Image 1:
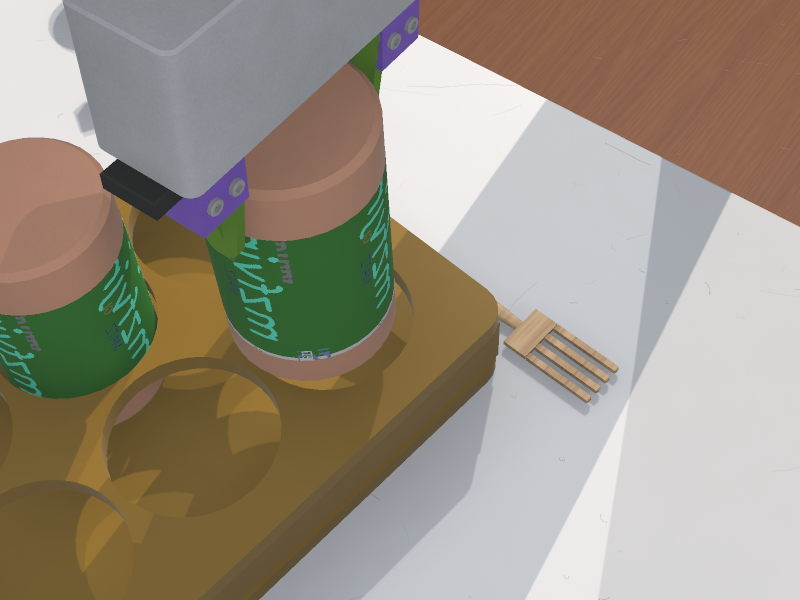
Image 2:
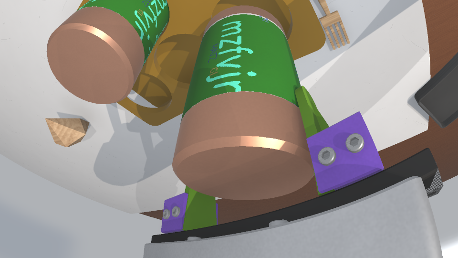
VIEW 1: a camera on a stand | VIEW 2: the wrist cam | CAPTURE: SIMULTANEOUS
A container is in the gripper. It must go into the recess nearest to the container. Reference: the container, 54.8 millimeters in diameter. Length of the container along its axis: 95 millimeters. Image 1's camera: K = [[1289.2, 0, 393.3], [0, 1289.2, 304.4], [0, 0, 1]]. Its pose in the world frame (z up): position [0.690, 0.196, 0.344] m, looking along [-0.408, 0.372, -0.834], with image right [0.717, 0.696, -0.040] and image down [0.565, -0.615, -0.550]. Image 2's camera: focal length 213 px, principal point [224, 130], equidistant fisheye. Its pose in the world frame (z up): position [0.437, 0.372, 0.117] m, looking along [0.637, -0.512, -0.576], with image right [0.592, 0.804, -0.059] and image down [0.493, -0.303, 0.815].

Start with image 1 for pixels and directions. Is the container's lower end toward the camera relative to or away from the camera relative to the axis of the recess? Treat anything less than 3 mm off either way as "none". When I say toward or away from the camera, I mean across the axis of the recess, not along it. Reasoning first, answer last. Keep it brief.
Image 1: leading end at [312, 311], recess at [328, 315]
Image 2: leading end at [244, 41], recess at [251, 25]
Let g be the gap along the axis, d the offset away from image 1's camera, and s the offset to the right in image 1
s ≈ -5.1 mm
In image 1 it looks 2.2 mm out along the axis: 0.55 g + 0.84 d + 0.01 s = 2.2
In image 2 it looks 10.5 mm out along the axis: 0.45 g - 0.88 d + 0.14 s = 10.5
Solving: g = 13.2 mm, d = -6.0 mm
=> toward
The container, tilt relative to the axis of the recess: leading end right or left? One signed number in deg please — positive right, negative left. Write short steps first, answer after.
Leading end at [312, 311]
50 mm back along its center line: [296, 218]
If it were straight, that would be at [296, 218]
The difference has a component of 0.0 px left
At about 3.4 px/mm, that's 0.0 / 3.4 = 0.0 mm
Its rear end leans asin(0.0 / 50) = 0° that way
=> 0
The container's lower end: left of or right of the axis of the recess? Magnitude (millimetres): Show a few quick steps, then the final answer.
Leading end at [312, 311], recess at [328, 315]
Gap along the axis ≈ 13.2 mm
Pushed straight in, it lands at [316, 332]
Its miss has a component of 15.0 px left
Scale that way ≈ 2.97 px/mm
Offset = 15.0 / 2.97 = 5.1 mm
=> left, 5.1 mm
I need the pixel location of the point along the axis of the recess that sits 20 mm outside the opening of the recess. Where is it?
[323, 282]
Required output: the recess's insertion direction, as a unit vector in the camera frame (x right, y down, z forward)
[0.04, 0.55, 0.83]
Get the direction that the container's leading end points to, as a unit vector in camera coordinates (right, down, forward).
[0.04, 0.55, 0.83]
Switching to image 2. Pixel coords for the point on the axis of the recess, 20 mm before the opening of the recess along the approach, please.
[253, 39]
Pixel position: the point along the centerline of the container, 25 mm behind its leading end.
[244, 63]
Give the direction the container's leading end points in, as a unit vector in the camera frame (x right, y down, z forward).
[0.06, -0.82, 0.58]
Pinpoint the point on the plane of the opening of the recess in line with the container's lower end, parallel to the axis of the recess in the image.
[244, 32]
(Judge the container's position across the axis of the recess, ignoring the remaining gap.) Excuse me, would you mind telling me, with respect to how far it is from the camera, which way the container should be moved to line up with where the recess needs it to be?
Nearer the camera
